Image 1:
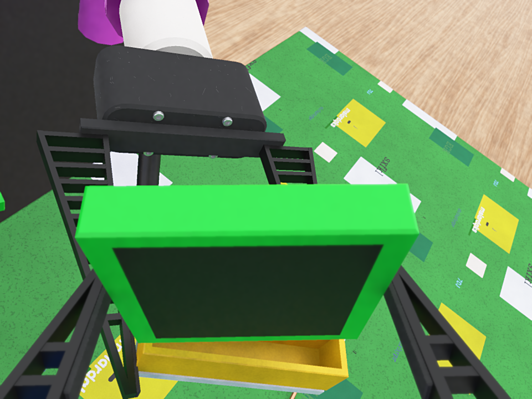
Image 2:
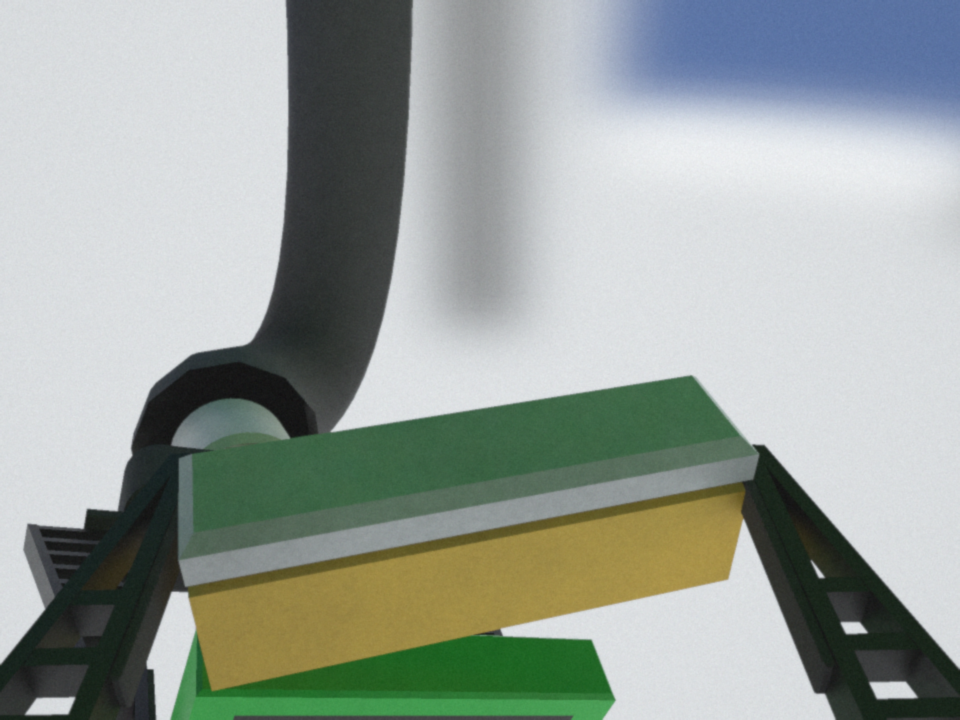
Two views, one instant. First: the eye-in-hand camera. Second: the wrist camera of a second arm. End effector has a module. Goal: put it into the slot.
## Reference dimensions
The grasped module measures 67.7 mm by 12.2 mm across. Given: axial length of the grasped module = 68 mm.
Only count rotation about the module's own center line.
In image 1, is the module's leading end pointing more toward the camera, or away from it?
away
